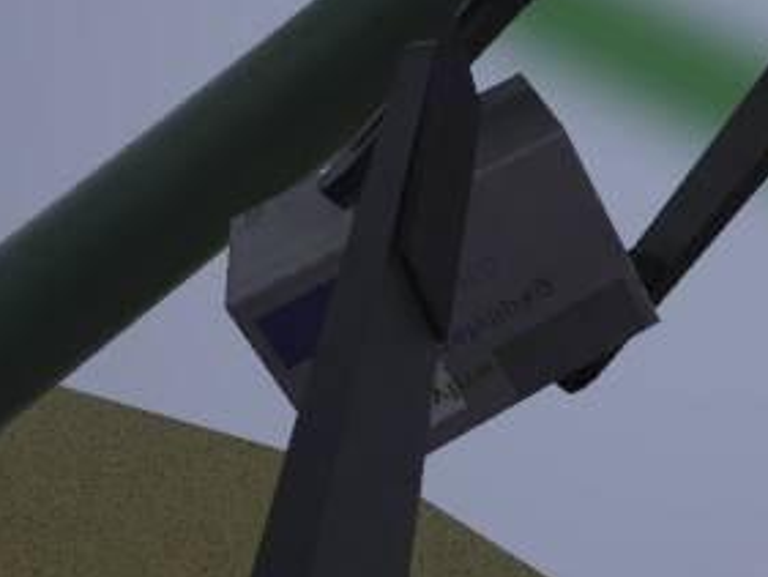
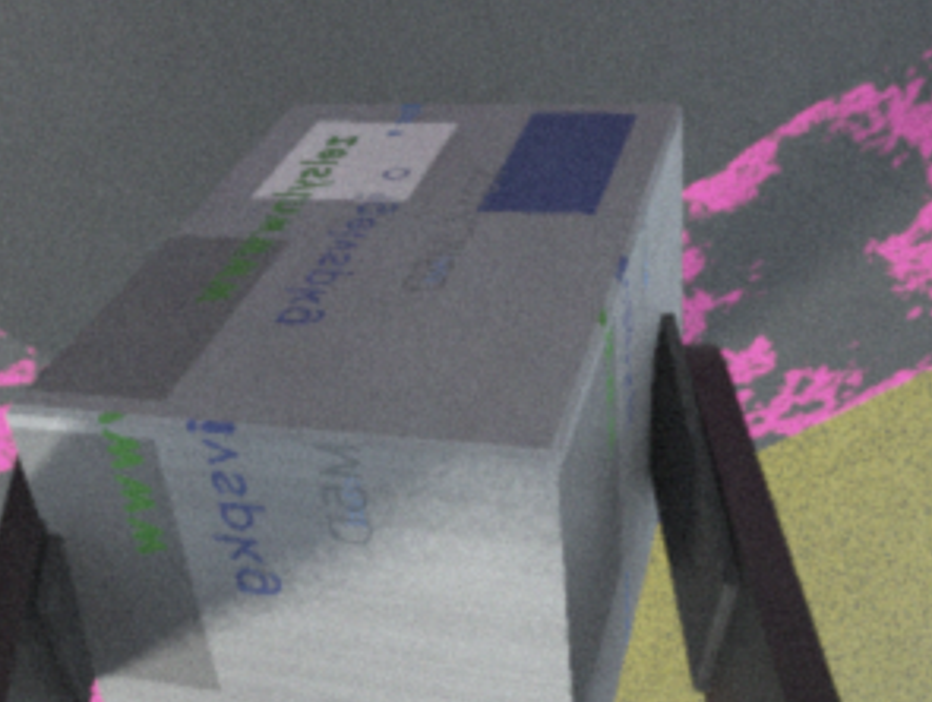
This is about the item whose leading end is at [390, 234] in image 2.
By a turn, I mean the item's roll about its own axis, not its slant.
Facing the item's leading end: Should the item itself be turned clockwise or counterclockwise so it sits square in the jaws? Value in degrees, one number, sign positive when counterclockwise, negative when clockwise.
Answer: +19

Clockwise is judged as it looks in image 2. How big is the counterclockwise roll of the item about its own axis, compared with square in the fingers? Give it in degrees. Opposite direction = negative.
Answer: -19

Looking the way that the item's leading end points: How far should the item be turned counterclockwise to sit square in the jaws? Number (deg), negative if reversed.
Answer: -19

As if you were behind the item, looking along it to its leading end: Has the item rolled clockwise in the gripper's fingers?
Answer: No
